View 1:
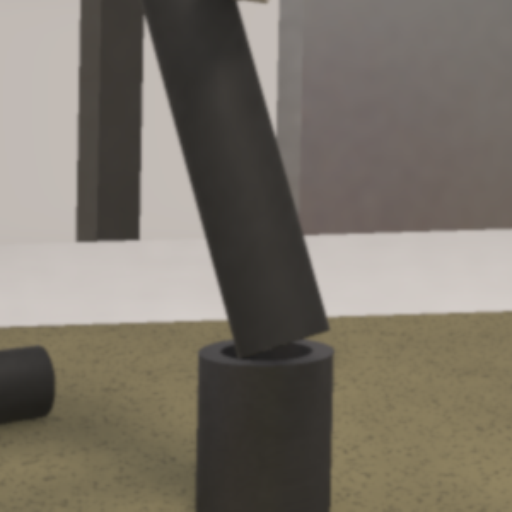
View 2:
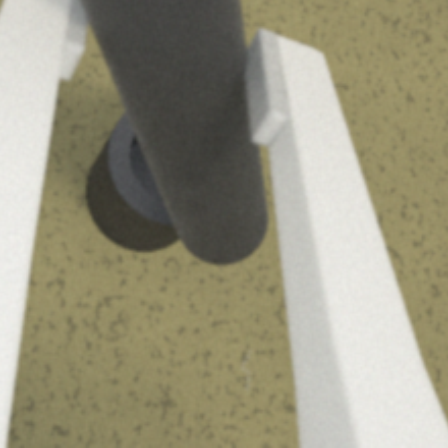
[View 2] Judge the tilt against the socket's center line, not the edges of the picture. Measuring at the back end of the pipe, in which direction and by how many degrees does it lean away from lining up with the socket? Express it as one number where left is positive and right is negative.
+20°
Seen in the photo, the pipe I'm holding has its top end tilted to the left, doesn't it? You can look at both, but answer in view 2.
Yes
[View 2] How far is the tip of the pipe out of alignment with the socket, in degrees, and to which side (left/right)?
20 degrees, right
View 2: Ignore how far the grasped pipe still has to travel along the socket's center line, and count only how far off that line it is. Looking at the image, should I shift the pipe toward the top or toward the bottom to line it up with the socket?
Shift it toward the top of the image.
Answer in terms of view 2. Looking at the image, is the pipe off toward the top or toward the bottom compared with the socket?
It's off toward the bottom of the image.
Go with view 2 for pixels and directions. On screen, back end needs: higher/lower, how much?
Lower, 6°
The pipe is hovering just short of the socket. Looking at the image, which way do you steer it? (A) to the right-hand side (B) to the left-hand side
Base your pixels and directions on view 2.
B
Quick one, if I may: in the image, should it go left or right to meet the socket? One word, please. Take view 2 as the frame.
left
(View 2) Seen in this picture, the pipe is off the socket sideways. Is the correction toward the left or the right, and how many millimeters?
Toward the left, 7.4 mm
